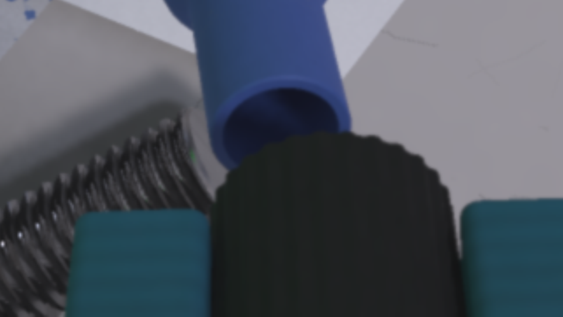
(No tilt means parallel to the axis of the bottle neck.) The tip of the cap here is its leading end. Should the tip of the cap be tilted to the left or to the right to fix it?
The tip should be tilted to the left.
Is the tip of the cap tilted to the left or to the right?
The tip is tilted to the right.
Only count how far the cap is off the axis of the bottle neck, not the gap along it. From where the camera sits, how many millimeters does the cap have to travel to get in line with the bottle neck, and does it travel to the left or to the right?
2.4 mm, to the left
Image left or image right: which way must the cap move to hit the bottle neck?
Image left
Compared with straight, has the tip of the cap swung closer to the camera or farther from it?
closer
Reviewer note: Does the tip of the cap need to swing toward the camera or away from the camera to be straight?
The tip needs to swing 2° away from the camera.
